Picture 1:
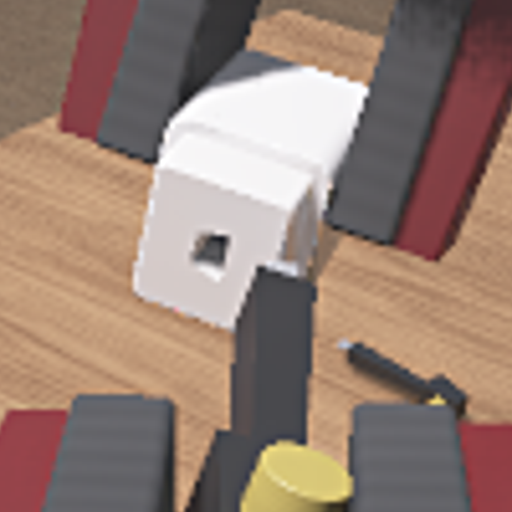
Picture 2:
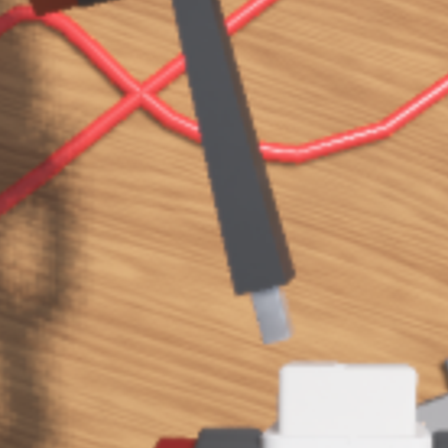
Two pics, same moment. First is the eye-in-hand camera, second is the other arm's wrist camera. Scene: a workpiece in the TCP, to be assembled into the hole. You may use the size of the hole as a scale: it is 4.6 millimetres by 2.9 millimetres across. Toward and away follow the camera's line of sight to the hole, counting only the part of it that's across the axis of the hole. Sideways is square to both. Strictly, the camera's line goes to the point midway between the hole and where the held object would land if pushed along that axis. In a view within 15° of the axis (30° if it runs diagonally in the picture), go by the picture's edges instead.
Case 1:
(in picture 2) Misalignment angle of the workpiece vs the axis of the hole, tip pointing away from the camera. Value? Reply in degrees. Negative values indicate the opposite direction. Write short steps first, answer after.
If it were straight, the workpiece would be seen about 89° from end-on
It's seen about 81° from end-on
Its back end leans 89 - 81 = 8° toward the camera, so its tip points away from the camera
Answer: +8

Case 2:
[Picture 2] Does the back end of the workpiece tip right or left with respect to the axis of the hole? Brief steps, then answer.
Tip at (279, 338)
30 mm back along its center line: (204, 37)
If it were straight, that would be at (286, 37)
The difference has a component of 78.3 px left
At about 10.15 px/mm, that's 78.3 / 10.15 = 7.7 mm
Its back end leans asin(7.7 / 30) = 15° that way, so its tip points right
Answer: Left
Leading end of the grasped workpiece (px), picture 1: (275, 281)
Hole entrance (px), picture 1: (209, 253)
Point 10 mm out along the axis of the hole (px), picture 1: (168, 309)
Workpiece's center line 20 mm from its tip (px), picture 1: (270, 389)
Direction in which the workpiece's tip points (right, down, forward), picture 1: [0.03, -0.35, 0.93]
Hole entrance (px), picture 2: (348, 365)
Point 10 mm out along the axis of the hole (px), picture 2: (350, 263)
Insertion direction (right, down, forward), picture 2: [-0.01, 1.00, -0.03]
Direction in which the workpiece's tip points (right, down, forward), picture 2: [0.24, 0.96, 0.13]
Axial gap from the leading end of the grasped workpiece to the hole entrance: 2.6 mm
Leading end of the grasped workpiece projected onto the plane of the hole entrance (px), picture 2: (279, 364)
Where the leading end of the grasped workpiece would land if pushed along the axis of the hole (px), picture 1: (284, 267)

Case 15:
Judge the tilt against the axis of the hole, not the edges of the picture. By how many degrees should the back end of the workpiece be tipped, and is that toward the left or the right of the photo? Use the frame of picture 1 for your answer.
11°, toward the left.

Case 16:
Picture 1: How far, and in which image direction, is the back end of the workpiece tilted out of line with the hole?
11° to the right

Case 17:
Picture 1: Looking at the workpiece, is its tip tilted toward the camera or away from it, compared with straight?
away

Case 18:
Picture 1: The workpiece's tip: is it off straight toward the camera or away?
Away, by 13°.
